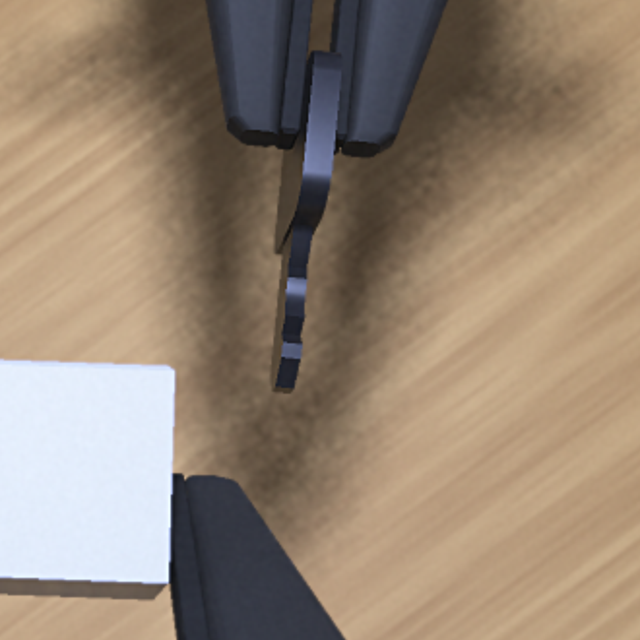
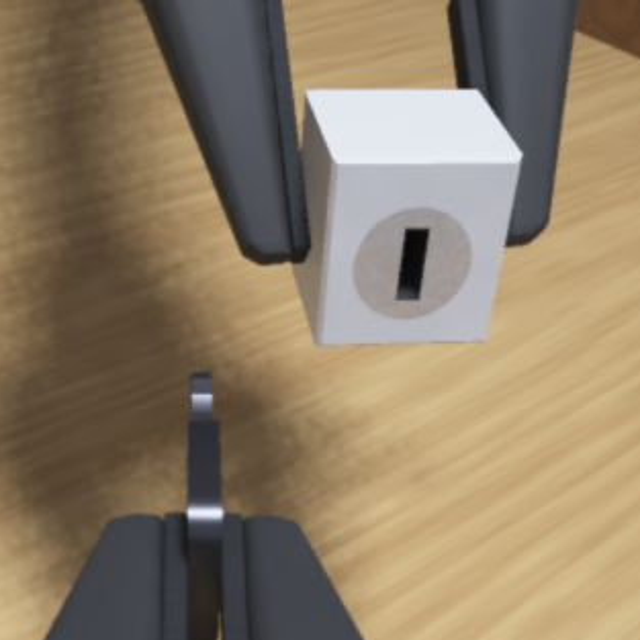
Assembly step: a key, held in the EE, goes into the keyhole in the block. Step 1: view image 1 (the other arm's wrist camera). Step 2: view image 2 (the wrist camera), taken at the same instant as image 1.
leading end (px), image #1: (282, 390)
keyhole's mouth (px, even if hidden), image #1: (65, 393)
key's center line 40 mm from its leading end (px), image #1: (313, 85)
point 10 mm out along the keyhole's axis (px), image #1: (68, 306)
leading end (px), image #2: (200, 388)
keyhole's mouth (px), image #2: (412, 265)
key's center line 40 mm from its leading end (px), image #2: (203, 595)
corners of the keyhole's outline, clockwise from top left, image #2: (404, 228), (430, 227), (419, 300), (395, 300)
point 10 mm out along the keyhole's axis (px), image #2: (430, 304)
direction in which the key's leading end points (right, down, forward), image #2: [-0.02, -0.67, 0.75]
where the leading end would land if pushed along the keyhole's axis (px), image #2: (197, 369)
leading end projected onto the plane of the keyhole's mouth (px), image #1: (282, 428)
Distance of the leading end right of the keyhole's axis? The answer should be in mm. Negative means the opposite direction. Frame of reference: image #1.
25
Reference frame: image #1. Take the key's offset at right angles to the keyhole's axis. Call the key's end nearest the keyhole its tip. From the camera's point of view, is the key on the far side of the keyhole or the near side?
The far side
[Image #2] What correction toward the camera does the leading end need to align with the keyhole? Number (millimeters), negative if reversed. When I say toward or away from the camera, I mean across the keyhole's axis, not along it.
5
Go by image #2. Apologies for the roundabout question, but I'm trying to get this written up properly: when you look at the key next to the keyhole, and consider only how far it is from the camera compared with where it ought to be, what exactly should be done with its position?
Move it closer to the camera
